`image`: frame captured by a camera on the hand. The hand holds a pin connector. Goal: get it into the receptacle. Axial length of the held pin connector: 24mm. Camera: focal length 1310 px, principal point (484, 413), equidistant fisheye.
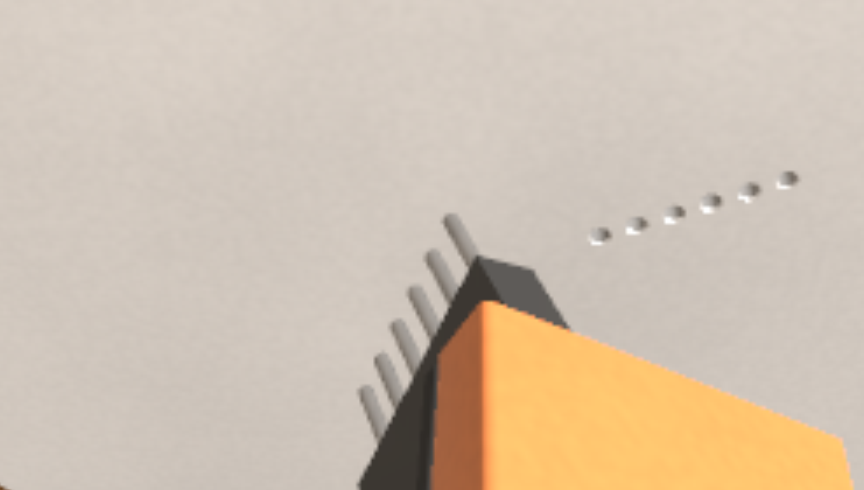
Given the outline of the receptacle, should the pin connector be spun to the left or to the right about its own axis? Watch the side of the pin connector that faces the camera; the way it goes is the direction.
Right
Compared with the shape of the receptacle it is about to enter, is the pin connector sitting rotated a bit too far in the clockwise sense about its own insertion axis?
No
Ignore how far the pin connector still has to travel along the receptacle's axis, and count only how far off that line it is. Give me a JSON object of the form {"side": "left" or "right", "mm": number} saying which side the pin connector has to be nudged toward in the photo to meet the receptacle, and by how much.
{"side": "right", "mm": 18}
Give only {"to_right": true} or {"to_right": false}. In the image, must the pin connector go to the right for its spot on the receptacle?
{"to_right": true}
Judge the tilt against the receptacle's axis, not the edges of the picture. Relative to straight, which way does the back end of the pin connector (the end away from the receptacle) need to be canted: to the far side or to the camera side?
Far side
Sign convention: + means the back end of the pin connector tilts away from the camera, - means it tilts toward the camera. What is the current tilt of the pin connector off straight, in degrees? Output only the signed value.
-8
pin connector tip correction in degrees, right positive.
20
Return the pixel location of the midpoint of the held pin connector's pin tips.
(406, 308)
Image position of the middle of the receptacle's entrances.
(692, 208)
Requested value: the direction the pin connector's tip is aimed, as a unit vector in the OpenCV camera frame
[-0.32, -0.63, 0.71]
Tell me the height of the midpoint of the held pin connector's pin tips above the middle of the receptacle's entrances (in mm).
8
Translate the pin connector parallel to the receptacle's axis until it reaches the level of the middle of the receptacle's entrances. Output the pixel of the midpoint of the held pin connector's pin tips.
(413, 214)
